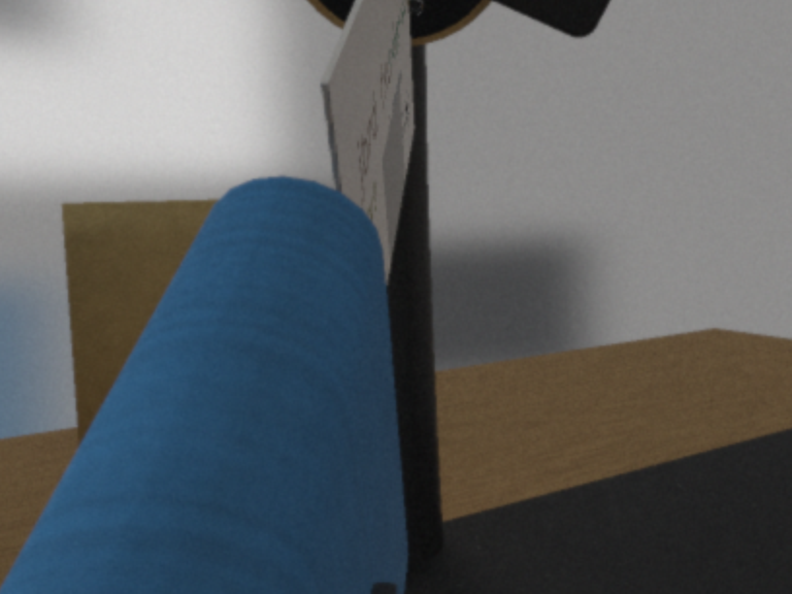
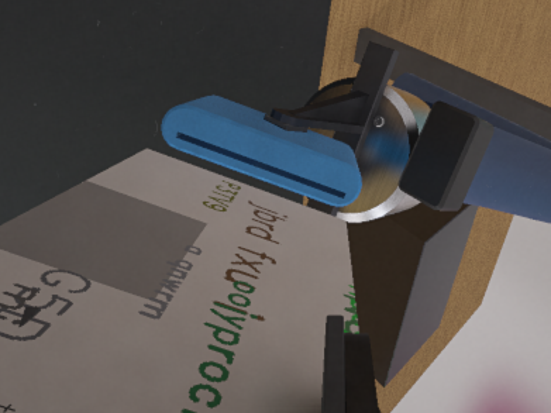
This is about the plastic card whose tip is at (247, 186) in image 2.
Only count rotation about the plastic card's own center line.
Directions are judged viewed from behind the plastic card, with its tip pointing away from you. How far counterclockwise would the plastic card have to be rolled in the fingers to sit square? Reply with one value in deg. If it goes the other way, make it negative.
18.1
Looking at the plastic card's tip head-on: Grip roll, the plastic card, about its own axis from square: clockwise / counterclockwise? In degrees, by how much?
counterclockwise, 18.1°
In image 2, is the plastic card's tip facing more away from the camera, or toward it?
away
